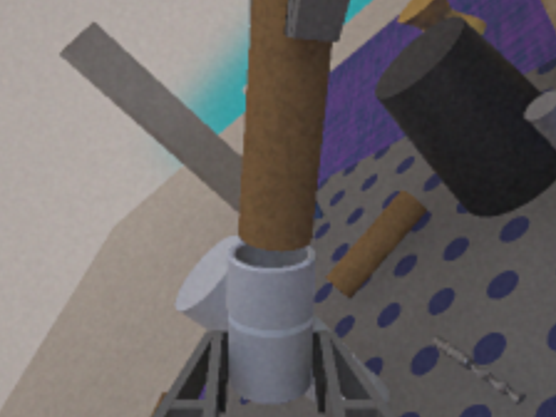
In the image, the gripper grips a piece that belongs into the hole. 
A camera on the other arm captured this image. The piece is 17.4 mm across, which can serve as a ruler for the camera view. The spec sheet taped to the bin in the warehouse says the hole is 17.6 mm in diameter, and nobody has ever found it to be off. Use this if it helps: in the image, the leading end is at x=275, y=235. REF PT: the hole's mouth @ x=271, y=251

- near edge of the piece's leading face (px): x=274, y=251
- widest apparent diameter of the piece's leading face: 74 px
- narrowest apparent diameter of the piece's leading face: 29 px
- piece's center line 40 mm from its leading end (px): x=289, y=62
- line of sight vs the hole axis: 67 degrees
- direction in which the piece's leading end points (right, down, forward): [-0.06, 0.93, 0.37]

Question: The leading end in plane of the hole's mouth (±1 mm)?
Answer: no
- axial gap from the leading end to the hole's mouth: 4.7 mm
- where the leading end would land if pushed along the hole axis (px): x=274, y=254
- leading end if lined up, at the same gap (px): x=271, y=233
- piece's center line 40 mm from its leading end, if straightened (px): x=276, y=61

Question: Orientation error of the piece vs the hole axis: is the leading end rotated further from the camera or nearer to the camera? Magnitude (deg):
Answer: further, 2 degrees

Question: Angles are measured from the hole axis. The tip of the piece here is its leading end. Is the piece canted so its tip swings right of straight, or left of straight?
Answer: Left

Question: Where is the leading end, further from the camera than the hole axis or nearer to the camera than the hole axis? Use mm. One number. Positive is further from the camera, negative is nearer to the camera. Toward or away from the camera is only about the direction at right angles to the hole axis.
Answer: -1.4
